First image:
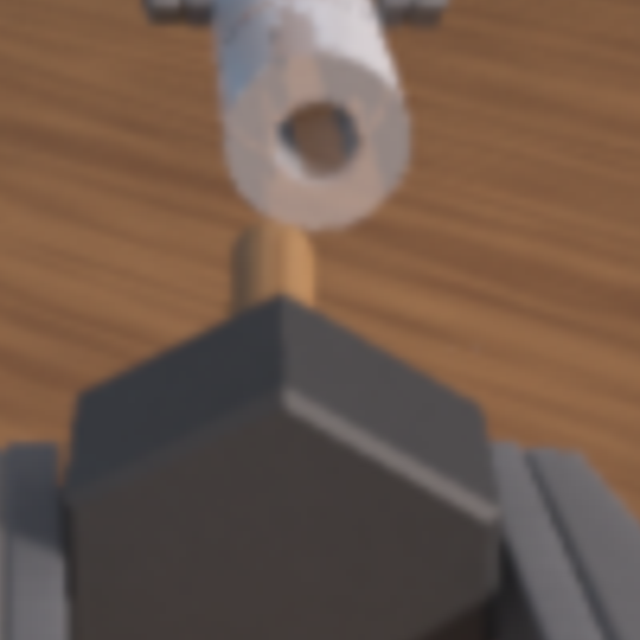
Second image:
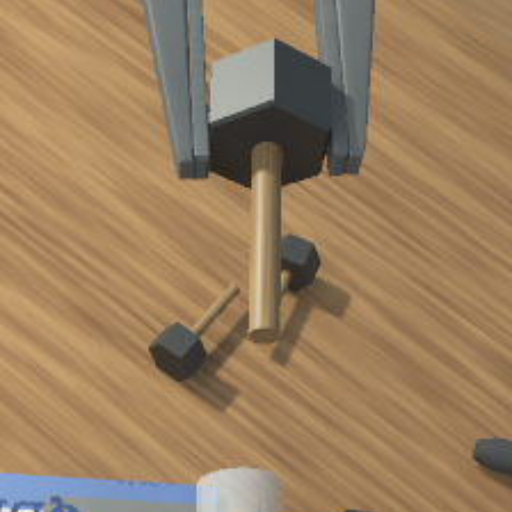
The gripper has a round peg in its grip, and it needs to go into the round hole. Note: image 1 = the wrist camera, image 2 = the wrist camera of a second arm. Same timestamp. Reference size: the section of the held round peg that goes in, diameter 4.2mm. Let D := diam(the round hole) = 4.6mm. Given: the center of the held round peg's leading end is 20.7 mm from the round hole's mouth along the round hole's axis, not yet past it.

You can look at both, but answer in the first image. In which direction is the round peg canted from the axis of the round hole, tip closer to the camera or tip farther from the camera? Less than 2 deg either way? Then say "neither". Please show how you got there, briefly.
If it were straight, the round peg would be seen about 19° from end-on
It's seen about 20° from end-on
Its back end leans 20 - 19 = 1° farther from the camera, so its tip points closer to the camera
So: neither
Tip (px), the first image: (271, 259)
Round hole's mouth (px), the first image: (317, 141)
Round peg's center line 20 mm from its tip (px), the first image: (273, 415)
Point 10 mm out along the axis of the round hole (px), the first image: (329, 195)
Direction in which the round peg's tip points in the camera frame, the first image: [0.09, -0.35, 0.93]
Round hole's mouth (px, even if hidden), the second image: (239, 483)
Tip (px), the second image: (264, 335)
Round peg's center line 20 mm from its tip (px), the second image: (266, 206)
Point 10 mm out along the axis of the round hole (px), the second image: (238, 410)
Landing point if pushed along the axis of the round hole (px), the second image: (268, 483)
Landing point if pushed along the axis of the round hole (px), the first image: (253, 141)
